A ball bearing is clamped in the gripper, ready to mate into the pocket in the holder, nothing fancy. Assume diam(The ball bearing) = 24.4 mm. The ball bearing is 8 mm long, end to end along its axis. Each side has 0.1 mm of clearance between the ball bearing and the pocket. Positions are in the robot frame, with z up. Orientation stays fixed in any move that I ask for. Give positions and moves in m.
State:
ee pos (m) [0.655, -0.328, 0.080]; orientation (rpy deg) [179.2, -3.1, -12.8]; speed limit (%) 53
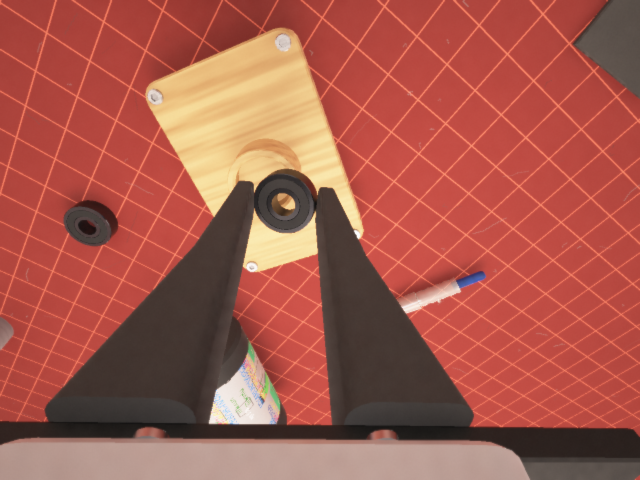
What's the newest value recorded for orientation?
[179.2, -3.1, -12.8]
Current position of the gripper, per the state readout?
[0.655, -0.328, 0.080]
